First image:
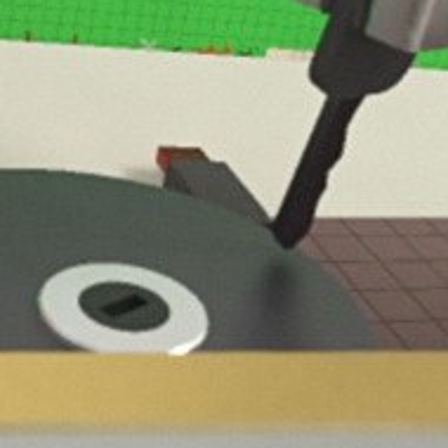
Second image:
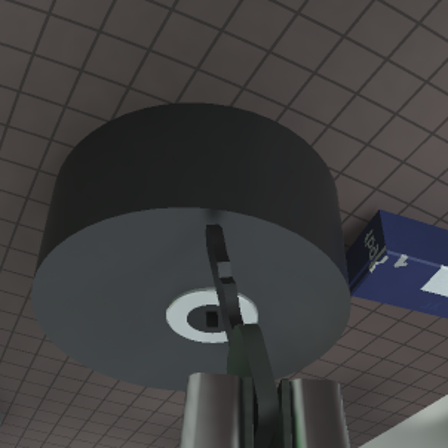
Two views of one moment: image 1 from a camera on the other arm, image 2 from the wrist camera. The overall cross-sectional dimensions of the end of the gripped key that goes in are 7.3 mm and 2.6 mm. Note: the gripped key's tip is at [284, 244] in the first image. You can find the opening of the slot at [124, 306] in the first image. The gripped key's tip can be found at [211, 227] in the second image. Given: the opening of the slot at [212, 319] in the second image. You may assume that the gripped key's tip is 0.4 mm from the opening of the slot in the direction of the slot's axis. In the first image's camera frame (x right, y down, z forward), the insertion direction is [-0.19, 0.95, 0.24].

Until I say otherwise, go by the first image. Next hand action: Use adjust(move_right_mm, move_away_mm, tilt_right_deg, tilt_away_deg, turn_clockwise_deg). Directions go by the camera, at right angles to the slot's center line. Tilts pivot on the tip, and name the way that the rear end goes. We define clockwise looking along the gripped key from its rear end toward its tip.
adjust(-21.7, -29.1, -9, 7, -7)
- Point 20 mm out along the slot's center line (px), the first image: [149, 175]
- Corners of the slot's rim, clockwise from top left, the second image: [205, 310], [217, 310], [218, 327], [206, 327]
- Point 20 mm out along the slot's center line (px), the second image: [210, 386]
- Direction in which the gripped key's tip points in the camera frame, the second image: [-0.21, -0.85, 0.48]
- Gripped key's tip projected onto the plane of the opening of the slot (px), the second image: [211, 226]
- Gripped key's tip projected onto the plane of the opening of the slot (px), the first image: [283, 246]
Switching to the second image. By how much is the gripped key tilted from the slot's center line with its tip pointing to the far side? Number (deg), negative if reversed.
-0.3
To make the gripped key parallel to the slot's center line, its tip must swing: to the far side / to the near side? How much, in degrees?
0.3° to the far side
